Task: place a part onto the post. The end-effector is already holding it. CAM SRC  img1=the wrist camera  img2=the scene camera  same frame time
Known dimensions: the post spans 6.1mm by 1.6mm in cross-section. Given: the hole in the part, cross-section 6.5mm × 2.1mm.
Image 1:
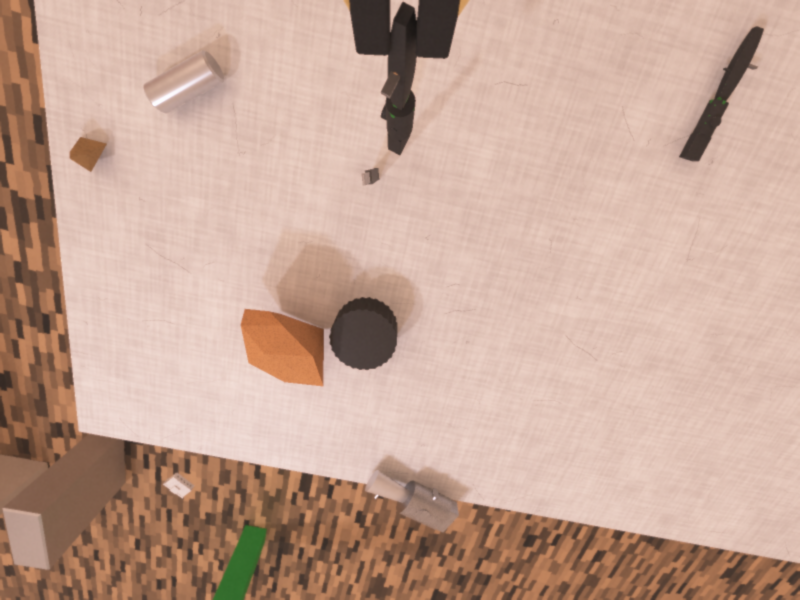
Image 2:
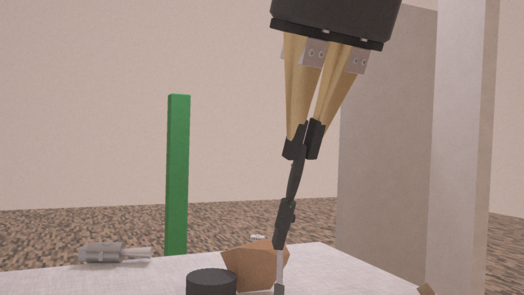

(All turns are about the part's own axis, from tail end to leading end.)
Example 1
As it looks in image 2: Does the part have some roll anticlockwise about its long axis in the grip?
No

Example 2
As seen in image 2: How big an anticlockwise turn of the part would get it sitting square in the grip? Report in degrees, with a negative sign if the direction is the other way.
+24.8

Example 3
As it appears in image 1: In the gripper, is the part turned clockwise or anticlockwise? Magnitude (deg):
Clockwise, 24.8°

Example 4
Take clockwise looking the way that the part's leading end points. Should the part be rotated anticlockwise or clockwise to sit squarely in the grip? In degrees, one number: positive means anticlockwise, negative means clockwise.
+24.8
